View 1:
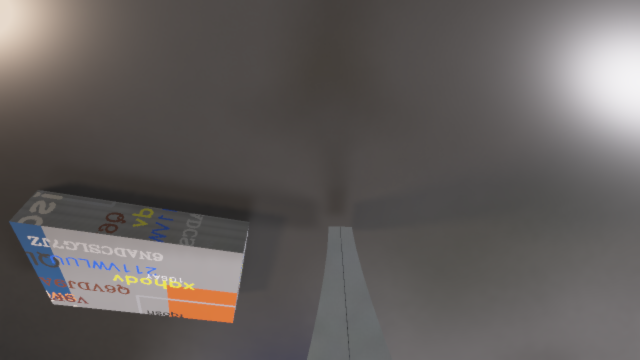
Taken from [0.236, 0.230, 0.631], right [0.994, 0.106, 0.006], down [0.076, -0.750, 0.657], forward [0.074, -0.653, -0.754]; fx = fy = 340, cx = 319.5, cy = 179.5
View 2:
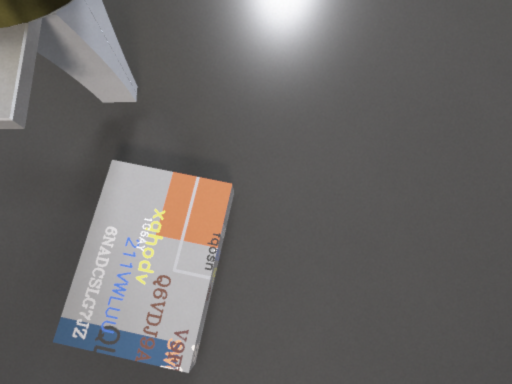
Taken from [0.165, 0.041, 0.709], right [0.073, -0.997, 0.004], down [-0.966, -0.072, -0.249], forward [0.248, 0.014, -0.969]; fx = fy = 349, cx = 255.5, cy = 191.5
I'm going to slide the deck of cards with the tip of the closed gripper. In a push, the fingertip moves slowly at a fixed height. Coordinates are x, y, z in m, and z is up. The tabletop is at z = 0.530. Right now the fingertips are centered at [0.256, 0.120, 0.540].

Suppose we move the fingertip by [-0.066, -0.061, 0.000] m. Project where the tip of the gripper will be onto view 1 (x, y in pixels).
[196, 304]

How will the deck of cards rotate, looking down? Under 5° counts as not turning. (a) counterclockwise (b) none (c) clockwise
c

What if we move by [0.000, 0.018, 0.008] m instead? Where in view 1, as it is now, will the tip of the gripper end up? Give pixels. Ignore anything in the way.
[346, 223]
